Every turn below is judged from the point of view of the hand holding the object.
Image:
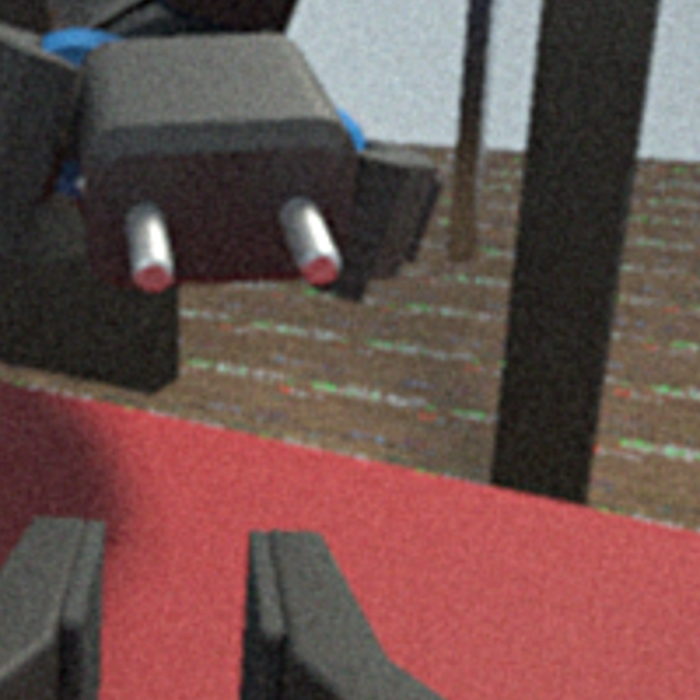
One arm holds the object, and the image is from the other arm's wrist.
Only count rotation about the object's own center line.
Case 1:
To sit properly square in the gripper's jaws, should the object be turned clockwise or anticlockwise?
anticlockwise
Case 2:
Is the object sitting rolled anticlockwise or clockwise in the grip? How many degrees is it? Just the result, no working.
16 degrees clockwise
